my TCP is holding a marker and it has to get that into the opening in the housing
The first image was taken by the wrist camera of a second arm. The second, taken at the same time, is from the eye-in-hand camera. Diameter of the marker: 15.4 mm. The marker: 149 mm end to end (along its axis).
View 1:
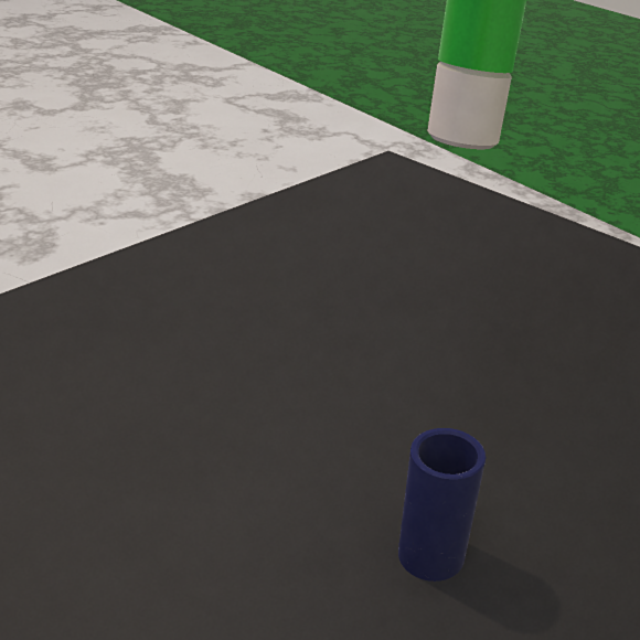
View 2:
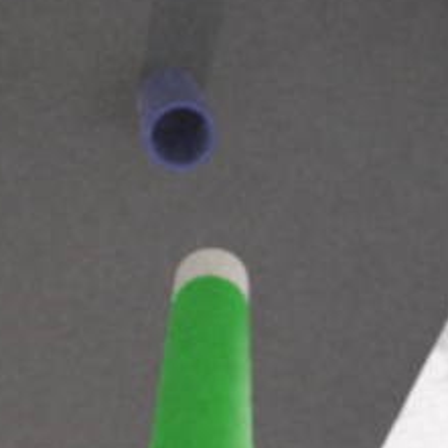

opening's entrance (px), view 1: (448, 451)
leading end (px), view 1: (462, 140)
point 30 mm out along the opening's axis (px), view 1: (462, 366)
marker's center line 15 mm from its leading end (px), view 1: (475, 64)
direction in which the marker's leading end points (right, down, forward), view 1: [-0.14, 0.84, 0.53]
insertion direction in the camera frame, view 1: [-0.09, 0.76, 0.64]
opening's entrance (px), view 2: (180, 136)
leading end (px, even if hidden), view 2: (211, 280)
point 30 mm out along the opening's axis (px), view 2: (190, 166)
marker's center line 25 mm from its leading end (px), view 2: (208, 332)
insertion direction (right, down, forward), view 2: [0.00, -0.44, 0.90]
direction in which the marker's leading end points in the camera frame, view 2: [0.14, -0.43, 0.89]
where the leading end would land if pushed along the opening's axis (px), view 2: (178, 163)
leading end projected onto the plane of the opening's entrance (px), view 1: (422, 441)
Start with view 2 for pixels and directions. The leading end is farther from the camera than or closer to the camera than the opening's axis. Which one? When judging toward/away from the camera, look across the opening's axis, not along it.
farther
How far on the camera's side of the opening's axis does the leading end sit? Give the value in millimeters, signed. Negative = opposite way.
-7.7
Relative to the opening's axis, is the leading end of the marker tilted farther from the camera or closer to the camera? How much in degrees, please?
3 degrees farther
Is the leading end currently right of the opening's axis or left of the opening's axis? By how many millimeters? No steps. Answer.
3.1 mm left
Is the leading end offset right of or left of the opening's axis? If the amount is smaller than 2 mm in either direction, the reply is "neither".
left
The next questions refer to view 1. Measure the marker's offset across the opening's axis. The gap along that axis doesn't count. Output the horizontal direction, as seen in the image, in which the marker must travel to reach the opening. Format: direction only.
right
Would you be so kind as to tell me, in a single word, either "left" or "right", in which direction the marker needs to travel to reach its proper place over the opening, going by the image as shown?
right
